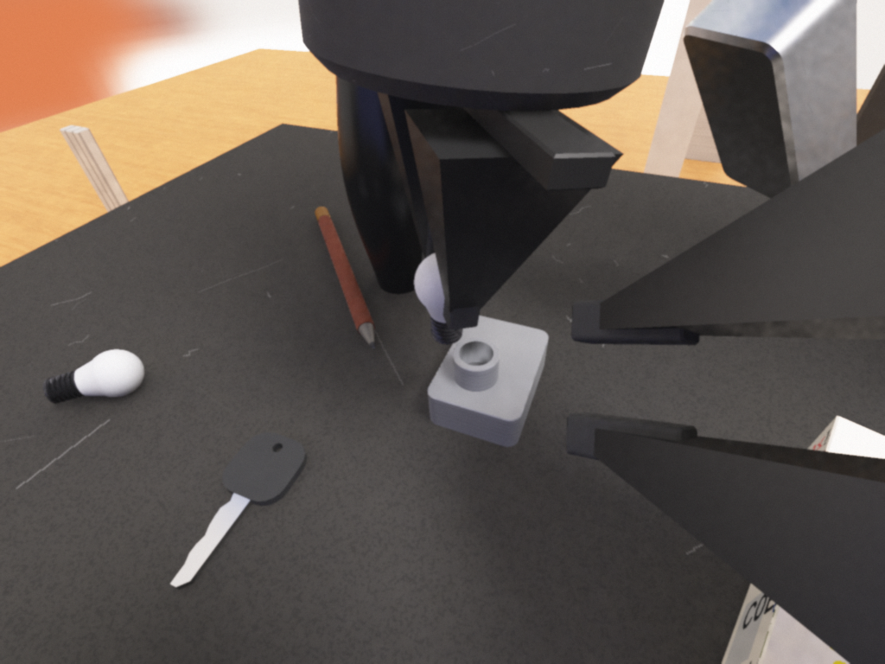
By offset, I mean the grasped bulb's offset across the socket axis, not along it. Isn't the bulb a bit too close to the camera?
No
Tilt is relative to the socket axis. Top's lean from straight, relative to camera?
4° toward the camera.
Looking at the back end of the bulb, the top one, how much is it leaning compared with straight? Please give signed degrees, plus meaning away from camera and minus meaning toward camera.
-4°
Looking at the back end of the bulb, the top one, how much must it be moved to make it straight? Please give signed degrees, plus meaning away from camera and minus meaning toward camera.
+4°
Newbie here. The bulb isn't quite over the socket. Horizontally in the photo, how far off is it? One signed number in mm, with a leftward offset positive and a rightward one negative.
+10.9 mm
